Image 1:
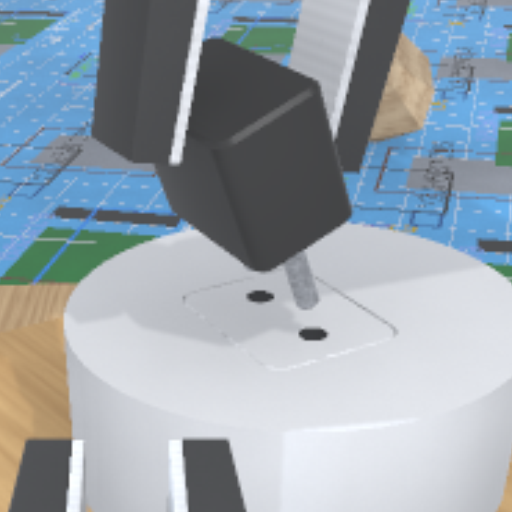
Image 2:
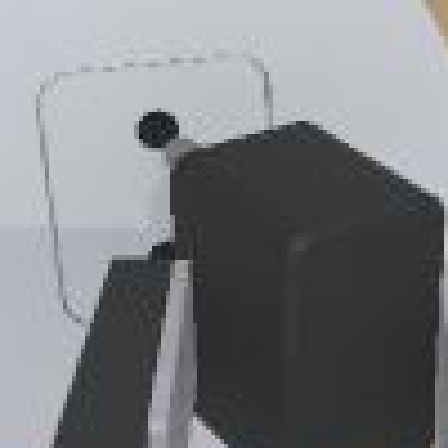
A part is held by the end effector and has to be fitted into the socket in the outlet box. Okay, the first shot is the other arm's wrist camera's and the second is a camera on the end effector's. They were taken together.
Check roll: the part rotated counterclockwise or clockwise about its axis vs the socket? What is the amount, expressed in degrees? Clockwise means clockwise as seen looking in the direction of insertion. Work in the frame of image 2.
clockwise, 1°
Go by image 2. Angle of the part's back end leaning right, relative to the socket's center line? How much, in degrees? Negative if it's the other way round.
21
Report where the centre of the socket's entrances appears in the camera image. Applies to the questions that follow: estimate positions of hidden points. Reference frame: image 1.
(285, 314)
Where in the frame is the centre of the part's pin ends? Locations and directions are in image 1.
(281, 284)
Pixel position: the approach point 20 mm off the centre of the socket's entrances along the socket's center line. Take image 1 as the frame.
(291, 216)
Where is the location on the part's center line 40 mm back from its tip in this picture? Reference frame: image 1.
(219, 97)
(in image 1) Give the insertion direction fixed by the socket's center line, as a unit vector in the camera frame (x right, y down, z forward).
[0.04, 0.80, 0.60]
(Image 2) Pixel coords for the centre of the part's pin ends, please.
(180, 218)
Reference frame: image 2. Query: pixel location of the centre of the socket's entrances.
(163, 196)
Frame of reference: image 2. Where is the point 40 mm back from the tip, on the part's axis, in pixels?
(358, 353)
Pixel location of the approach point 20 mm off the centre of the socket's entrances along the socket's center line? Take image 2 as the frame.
(185, 267)
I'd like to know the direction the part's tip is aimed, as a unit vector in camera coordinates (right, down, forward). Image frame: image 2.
[-0.55, -0.44, 0.71]
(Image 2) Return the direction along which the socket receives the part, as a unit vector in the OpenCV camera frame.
[-0.22, -0.53, 0.82]
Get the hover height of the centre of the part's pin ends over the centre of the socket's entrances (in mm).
6.8 mm
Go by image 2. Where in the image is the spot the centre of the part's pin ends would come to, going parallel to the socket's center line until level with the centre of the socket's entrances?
(173, 195)
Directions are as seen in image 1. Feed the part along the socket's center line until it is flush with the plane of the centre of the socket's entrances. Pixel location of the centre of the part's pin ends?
(279, 316)
